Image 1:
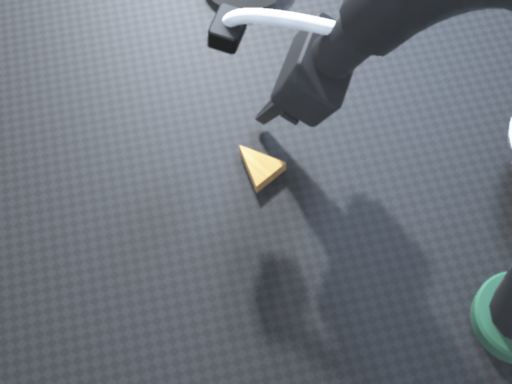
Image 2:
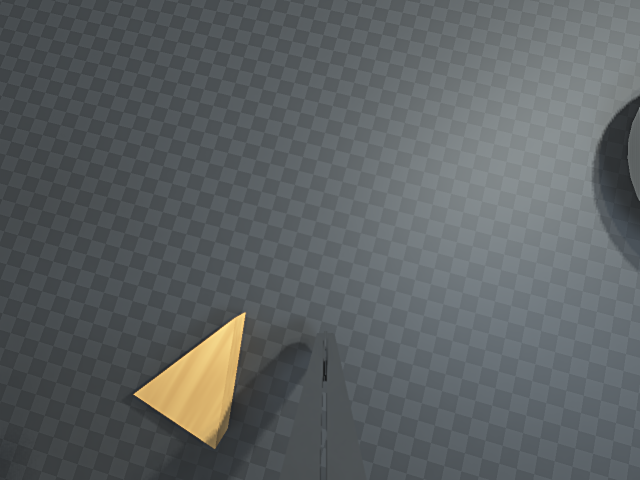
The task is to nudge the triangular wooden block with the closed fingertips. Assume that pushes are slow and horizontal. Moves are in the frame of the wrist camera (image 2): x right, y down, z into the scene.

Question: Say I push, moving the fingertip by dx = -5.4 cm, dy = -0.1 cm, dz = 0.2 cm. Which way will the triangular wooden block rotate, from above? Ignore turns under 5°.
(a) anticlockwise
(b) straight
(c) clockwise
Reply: a

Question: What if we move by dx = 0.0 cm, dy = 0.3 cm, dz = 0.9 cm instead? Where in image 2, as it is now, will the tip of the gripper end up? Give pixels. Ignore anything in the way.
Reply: (325, 338)
